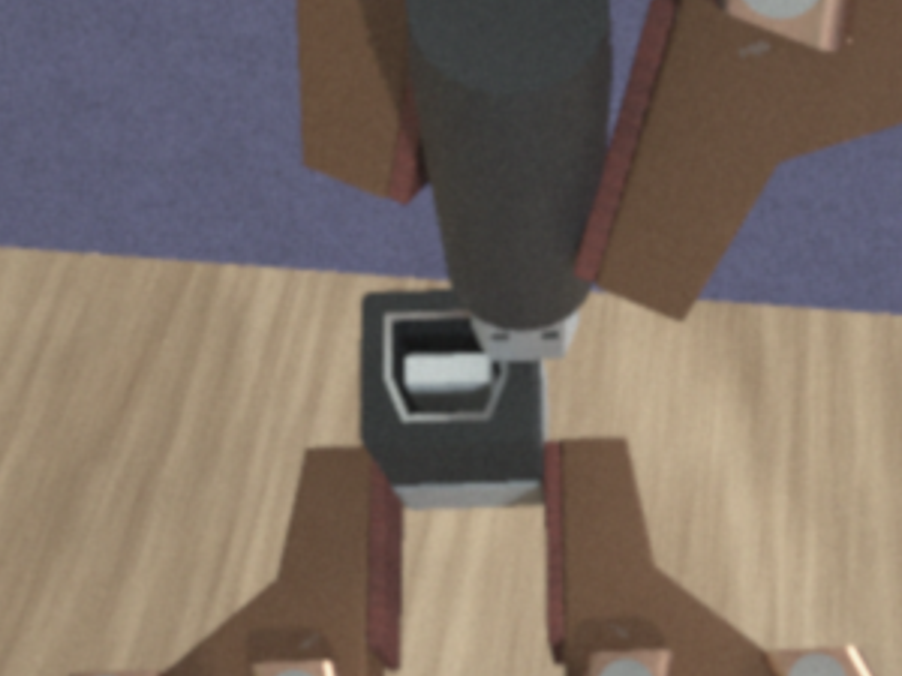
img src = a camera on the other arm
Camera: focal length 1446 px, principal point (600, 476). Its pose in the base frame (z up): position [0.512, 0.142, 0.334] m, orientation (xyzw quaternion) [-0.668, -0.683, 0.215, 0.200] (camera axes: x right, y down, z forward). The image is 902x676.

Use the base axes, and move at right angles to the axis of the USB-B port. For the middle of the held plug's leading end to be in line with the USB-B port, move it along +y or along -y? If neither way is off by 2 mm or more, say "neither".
-y
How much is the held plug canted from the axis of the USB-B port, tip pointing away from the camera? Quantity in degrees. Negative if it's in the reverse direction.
1
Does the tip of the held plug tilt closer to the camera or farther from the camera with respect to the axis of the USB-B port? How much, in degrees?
1° farther
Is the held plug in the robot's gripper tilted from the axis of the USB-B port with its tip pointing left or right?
Left
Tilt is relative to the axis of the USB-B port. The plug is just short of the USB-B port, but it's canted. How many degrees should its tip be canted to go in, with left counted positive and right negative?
-3°
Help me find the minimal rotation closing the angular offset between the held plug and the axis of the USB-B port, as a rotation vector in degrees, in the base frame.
[3, 0, -1]
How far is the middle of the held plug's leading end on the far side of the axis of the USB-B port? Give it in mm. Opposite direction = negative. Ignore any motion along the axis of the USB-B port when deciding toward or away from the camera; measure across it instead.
1.0
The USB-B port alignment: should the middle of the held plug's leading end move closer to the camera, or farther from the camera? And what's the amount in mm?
1.0 mm closer
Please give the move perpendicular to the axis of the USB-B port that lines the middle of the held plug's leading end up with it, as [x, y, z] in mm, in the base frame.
[2.9, -6.2, -1.1]
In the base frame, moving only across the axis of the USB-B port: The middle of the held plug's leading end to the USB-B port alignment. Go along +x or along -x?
+x
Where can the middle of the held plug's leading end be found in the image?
(525, 315)
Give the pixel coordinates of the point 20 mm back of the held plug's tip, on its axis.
(519, 205)
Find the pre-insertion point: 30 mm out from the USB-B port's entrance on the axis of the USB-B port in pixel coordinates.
(380, 202)
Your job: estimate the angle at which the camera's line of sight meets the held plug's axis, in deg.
20
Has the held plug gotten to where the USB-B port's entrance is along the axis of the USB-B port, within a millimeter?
No
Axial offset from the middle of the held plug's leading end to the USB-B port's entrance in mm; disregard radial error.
2.9 mm
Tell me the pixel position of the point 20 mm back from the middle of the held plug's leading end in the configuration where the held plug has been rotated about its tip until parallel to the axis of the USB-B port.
(502, 204)
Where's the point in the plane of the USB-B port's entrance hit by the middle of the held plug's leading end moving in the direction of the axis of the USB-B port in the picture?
(527, 328)
